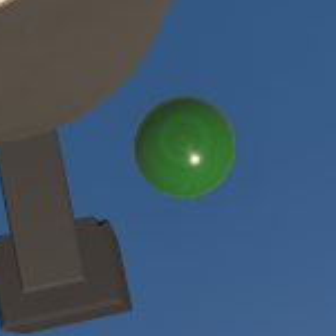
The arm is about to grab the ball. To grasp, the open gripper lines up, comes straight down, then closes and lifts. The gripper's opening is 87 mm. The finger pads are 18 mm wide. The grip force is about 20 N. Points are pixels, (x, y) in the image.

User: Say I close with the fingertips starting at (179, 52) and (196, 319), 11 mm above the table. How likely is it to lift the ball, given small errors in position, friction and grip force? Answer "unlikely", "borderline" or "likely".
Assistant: likely
